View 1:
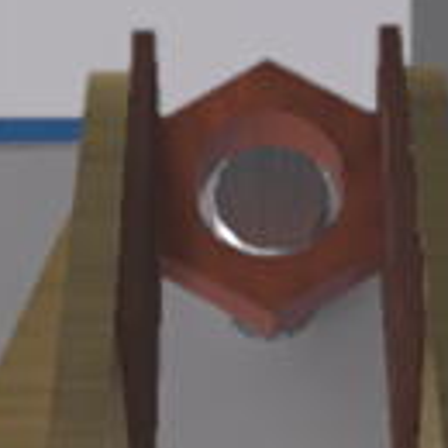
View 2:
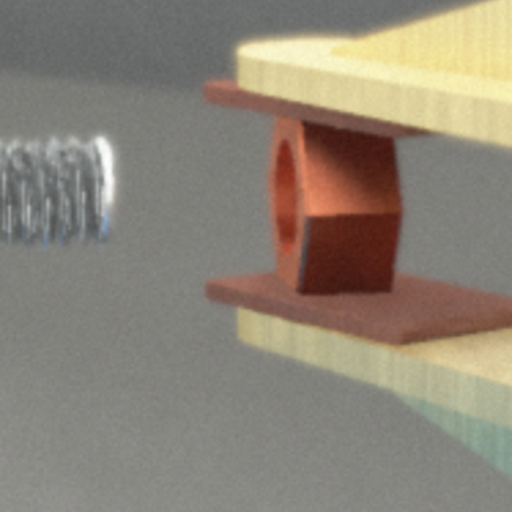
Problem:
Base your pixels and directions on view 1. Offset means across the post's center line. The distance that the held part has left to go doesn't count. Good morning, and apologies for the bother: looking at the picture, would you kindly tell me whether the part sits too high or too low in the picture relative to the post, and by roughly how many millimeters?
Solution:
Too low, by 4.3 mm

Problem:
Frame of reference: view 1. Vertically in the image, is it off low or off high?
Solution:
Low
